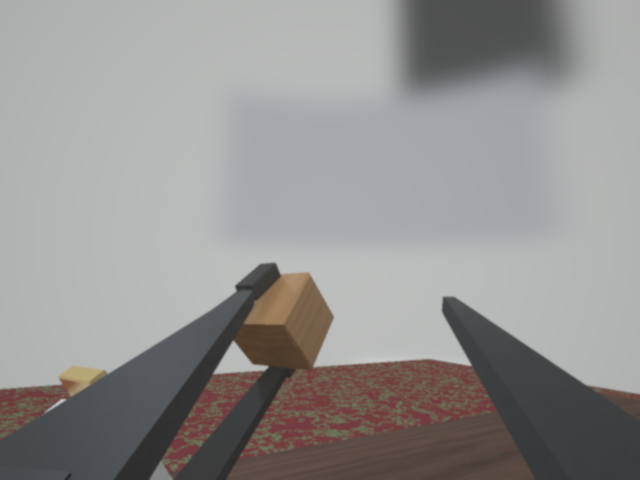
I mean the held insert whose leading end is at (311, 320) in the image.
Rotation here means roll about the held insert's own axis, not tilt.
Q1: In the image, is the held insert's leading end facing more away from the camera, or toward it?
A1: toward
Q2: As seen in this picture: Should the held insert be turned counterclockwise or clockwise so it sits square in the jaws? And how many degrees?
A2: clockwise, 13°
